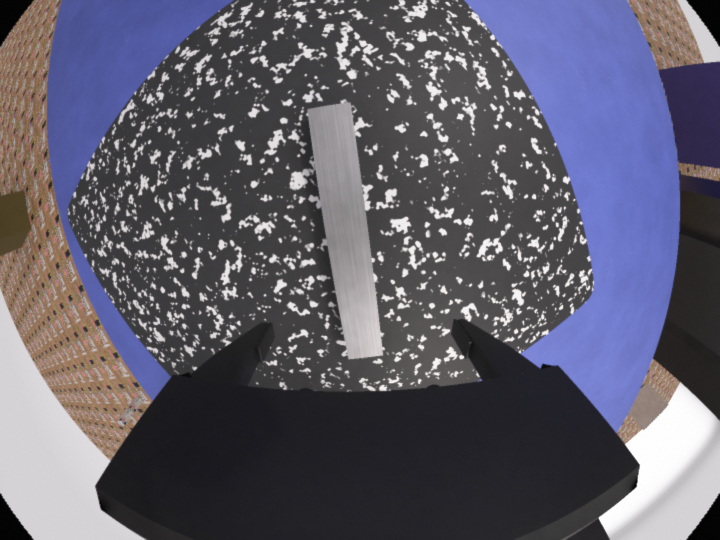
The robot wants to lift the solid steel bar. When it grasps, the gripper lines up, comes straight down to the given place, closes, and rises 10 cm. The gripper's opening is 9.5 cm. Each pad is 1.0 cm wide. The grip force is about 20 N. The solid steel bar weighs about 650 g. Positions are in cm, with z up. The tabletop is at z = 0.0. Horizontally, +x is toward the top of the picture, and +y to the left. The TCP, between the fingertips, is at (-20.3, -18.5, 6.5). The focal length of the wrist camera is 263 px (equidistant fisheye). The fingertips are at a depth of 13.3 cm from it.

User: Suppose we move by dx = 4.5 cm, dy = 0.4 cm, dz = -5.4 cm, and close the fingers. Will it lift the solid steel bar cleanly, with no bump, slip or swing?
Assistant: Yes.

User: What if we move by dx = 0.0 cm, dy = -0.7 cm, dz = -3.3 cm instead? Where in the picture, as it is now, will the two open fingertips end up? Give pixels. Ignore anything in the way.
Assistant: (297, 303) and (445, 300)

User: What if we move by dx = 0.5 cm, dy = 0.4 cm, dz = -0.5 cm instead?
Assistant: (267, 316) and (442, 314)

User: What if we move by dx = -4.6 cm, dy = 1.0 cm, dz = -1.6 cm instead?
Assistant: (276, 374) and (418, 374)

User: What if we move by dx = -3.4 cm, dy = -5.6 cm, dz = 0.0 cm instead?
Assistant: (377, 379) and (519, 363)
